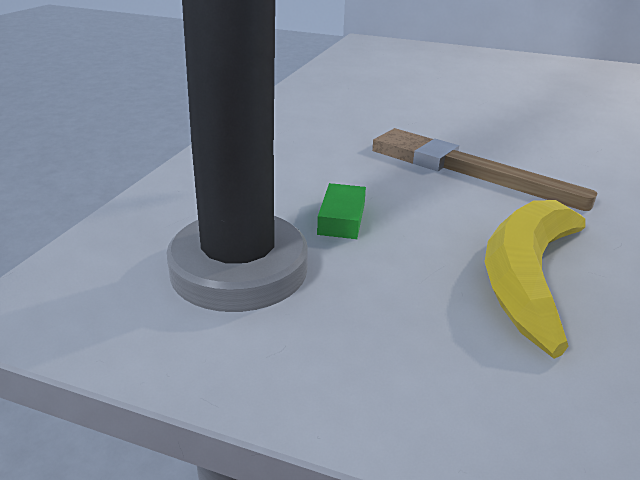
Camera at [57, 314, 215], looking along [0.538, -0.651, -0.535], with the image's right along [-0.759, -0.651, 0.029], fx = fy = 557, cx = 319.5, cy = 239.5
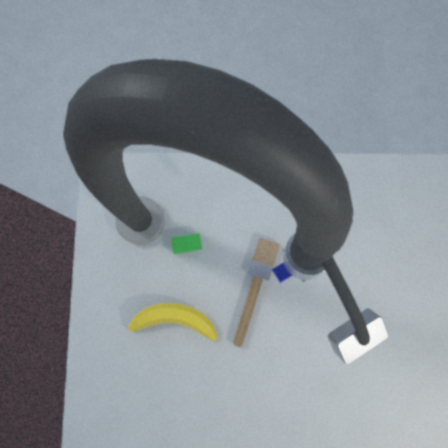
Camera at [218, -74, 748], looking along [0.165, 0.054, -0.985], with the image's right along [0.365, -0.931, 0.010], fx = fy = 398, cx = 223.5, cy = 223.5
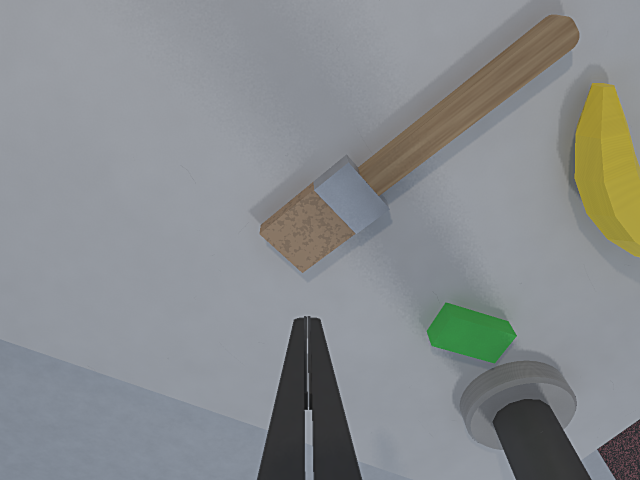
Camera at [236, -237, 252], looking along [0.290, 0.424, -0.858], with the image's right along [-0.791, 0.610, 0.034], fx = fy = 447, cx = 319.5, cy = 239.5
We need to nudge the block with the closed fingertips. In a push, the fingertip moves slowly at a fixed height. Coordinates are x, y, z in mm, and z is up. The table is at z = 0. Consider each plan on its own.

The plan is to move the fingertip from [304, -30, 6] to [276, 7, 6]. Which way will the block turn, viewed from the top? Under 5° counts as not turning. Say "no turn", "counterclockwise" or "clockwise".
clockwise

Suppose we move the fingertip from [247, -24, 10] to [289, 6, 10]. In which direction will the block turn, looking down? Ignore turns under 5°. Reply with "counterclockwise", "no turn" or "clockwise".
counterclockwise

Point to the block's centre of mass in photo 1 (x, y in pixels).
[342, 209]

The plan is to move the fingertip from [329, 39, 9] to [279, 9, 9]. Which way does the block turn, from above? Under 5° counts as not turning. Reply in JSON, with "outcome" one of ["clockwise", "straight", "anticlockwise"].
{"outcome": "clockwise"}

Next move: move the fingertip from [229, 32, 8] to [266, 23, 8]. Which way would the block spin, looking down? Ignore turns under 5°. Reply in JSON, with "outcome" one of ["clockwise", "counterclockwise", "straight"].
{"outcome": "clockwise"}

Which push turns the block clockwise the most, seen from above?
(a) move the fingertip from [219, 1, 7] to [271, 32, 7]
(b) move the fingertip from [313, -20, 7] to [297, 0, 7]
(a)

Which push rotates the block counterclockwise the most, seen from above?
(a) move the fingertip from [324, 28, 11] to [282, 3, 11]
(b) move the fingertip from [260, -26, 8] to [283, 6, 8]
(b)

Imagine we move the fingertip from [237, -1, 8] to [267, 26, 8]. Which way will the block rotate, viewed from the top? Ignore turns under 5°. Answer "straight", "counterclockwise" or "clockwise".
clockwise
